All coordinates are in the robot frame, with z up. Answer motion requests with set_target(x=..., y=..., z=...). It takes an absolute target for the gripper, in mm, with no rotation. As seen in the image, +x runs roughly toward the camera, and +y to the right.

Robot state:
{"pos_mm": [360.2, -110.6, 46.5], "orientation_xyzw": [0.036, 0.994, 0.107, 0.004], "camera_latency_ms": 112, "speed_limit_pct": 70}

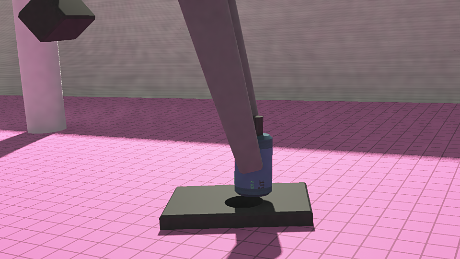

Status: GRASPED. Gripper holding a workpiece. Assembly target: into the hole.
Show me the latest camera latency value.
112 ms
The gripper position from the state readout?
[360.2, -110.6, 46.5]
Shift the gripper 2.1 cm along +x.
set_target(x=381.2, y=-110.6, z=46.5)
